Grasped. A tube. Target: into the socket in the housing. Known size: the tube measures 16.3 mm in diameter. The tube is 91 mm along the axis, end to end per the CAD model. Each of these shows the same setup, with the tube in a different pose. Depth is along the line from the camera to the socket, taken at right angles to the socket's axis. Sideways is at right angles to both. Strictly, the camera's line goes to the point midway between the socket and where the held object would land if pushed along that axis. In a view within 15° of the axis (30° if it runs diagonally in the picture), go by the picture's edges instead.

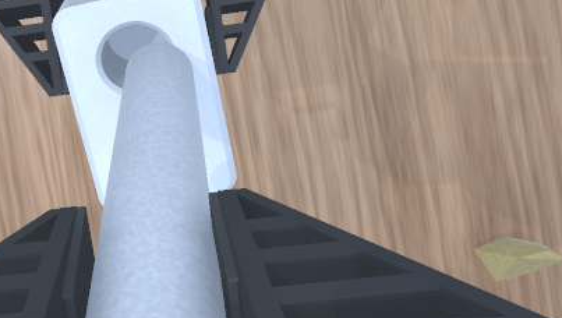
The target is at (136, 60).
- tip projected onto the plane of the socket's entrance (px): (159, 74)

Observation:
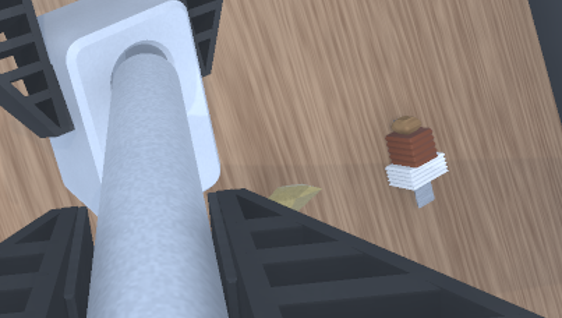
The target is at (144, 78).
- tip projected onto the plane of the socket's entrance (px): (136, 81)

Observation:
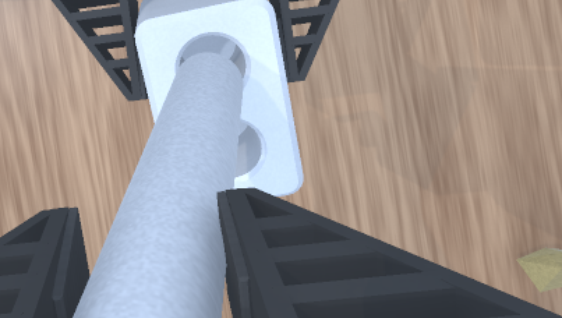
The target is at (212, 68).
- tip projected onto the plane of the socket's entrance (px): (205, 68)

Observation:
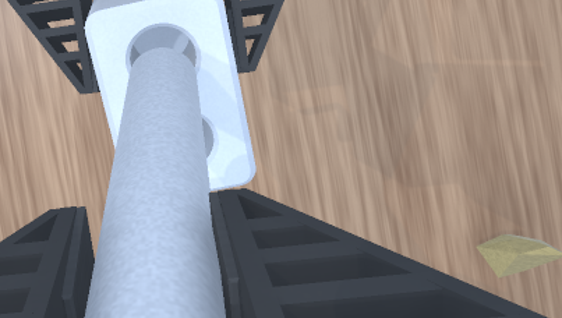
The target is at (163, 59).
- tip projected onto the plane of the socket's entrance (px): (161, 65)

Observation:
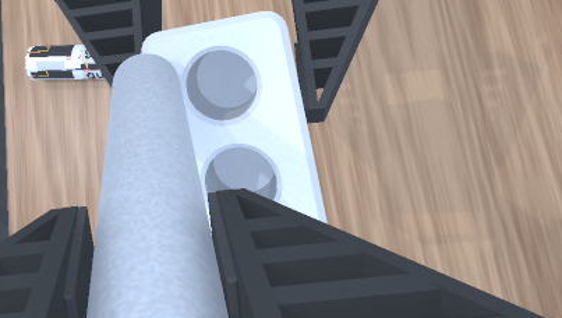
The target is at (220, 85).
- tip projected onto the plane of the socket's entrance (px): (149, 83)
